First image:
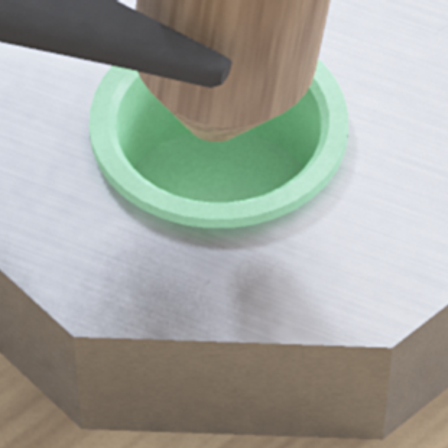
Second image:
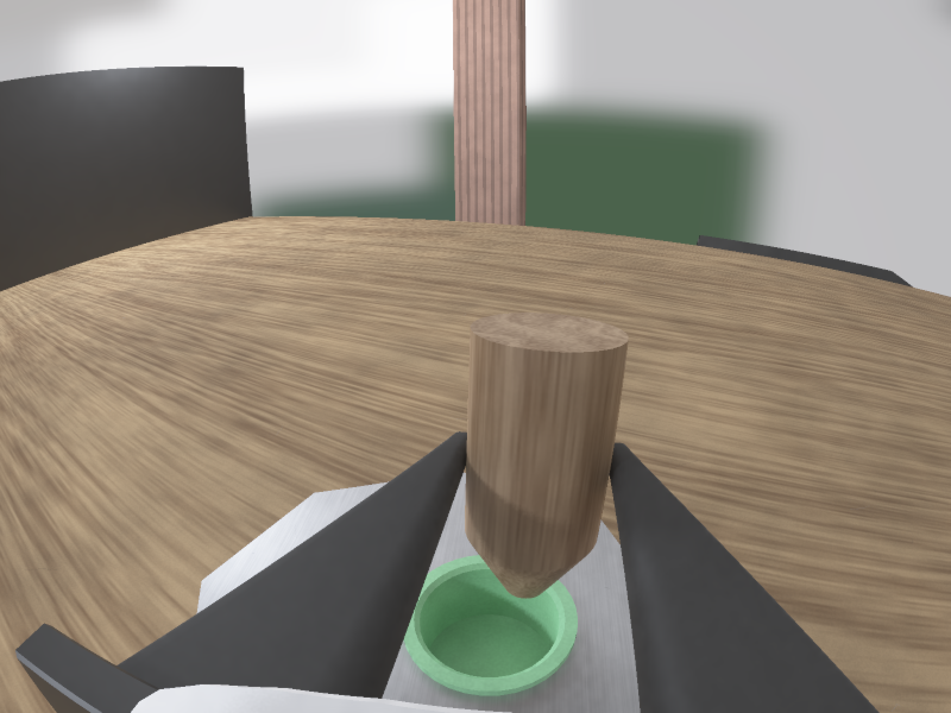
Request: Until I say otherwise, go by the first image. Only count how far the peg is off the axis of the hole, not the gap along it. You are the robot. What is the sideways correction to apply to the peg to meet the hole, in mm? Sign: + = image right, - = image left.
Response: +1 mm
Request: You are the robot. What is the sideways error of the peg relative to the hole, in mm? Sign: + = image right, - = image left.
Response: -1 mm
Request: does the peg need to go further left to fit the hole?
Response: no
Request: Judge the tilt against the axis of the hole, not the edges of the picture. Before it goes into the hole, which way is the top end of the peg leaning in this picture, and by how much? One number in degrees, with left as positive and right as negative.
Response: -6°
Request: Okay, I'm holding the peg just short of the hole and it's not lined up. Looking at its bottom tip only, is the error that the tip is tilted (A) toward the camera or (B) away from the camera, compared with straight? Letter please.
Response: B
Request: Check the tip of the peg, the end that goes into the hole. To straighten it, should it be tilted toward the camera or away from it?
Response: Toward the camera
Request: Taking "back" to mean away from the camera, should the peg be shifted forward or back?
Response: back
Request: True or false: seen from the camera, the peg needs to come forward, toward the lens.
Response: False
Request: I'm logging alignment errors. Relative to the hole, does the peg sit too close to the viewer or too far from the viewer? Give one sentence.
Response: It sits too close to the viewer.
